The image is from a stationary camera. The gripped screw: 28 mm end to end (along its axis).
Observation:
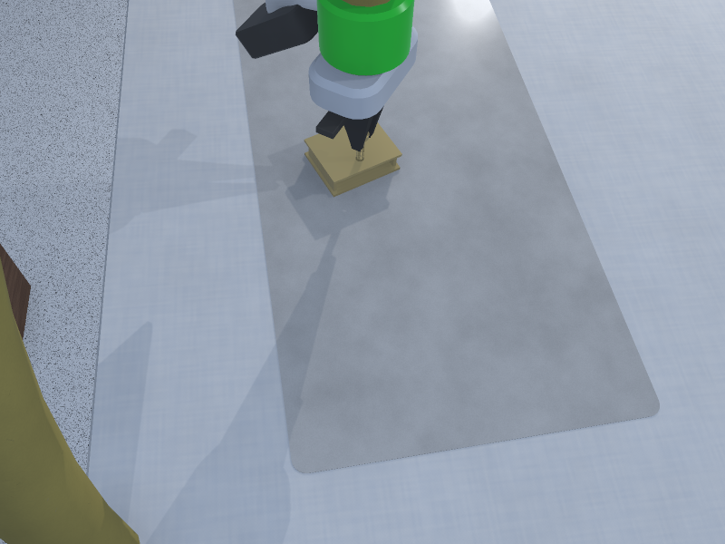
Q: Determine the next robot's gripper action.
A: It's lined up and straight, so guide it straight in.
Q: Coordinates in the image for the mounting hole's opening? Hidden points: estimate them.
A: [359, 158]
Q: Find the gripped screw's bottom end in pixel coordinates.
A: [359, 157]
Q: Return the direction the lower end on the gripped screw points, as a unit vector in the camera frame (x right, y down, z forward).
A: [-0.06, 0.53, 0.85]
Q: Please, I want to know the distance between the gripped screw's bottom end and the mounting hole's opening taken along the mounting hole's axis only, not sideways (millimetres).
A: 1.5 mm
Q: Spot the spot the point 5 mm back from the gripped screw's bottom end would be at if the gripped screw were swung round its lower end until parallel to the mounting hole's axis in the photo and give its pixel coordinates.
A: [360, 153]
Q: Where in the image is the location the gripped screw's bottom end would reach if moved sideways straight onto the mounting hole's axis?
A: [359, 157]
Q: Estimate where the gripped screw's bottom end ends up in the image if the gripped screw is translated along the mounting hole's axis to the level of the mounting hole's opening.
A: [359, 158]
